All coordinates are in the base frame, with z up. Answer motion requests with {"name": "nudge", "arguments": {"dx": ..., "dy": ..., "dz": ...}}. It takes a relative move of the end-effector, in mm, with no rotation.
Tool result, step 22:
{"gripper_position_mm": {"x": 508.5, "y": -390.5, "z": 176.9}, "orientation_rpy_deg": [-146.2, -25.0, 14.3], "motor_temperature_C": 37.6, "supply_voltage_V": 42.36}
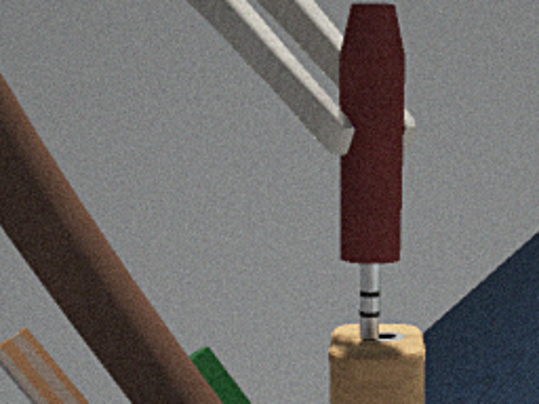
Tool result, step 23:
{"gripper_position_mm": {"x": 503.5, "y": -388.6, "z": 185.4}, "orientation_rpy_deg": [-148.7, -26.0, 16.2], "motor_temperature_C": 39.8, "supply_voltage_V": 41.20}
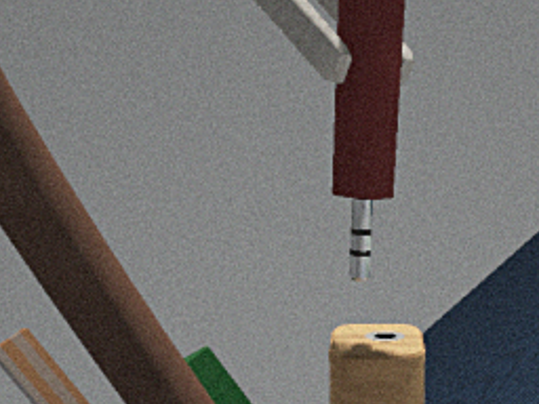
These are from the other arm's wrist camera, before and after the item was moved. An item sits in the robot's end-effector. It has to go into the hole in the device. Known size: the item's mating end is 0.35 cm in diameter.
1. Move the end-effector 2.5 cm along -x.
{"name": "nudge", "arguments": {"dx": -25.0, "dy": 0.0, "dz": 0.0}}
